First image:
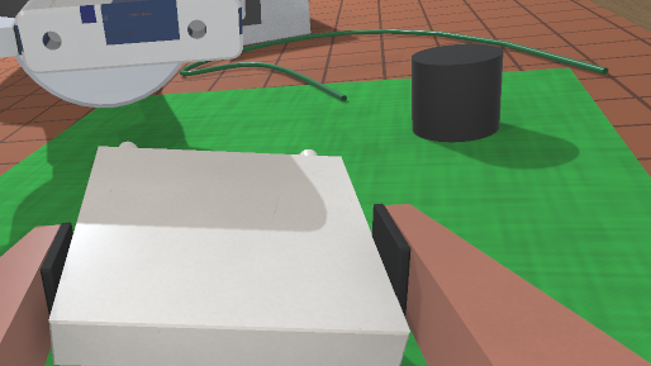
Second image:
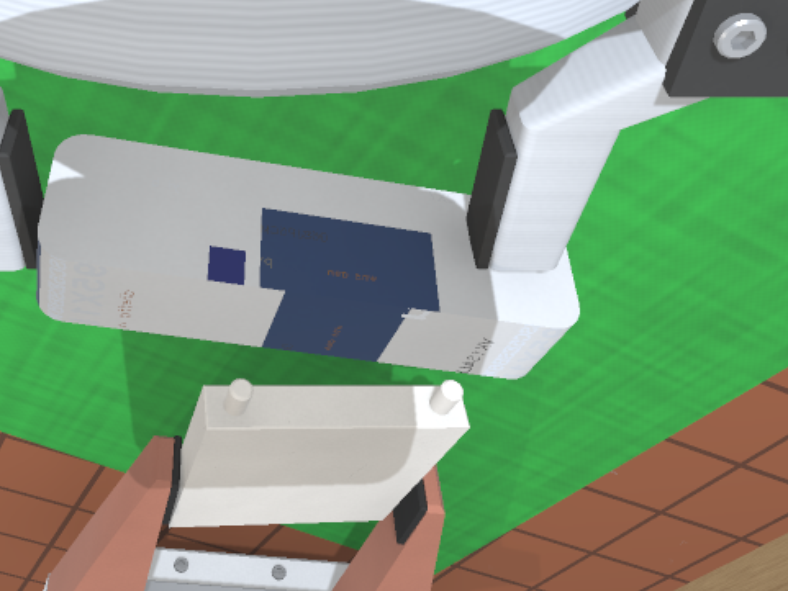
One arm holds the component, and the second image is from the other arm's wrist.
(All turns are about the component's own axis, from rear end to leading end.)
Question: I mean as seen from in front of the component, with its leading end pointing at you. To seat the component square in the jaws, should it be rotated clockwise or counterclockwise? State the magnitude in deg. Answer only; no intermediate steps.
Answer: clockwise, 6.7°
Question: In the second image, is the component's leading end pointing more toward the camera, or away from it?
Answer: toward
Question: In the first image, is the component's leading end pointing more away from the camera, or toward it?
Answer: away
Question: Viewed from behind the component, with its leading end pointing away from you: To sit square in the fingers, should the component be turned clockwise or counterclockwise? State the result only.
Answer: counterclockwise
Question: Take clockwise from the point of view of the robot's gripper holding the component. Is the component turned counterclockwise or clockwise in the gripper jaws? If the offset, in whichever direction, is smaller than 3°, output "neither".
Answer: clockwise
